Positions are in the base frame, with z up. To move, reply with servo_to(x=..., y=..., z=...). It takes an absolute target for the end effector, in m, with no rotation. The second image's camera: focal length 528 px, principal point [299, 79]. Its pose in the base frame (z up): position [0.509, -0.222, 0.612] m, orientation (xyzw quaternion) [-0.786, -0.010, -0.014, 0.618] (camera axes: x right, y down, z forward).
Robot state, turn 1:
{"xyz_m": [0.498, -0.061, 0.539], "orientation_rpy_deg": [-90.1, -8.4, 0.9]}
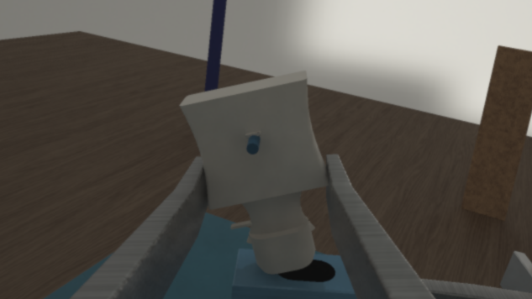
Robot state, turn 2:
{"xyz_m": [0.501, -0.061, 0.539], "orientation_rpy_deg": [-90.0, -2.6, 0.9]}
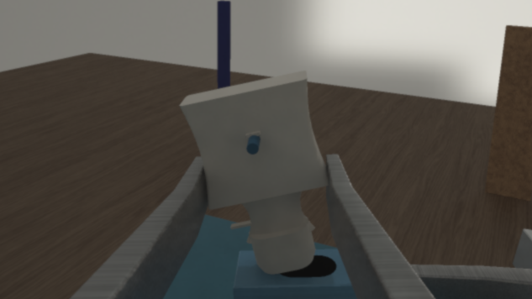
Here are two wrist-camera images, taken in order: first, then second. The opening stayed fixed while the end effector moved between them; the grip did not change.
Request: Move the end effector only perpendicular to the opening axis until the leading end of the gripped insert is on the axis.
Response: servo_to(x=0.507, y=-0.060, z=0.539)
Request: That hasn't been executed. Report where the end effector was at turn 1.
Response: [0.498, -0.061, 0.539]
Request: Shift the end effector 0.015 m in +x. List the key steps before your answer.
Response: Now at [0.501, -0.061, 0.539]
Move by [0.015, 0.000, 0.000]
x: 0.501 + 0.015 = 0.516
y: -0.061 + 0.000 = -0.061
z: 0.539 + 0.000 = 0.539
=> servo_to(x=0.516, y=-0.061, z=0.539)
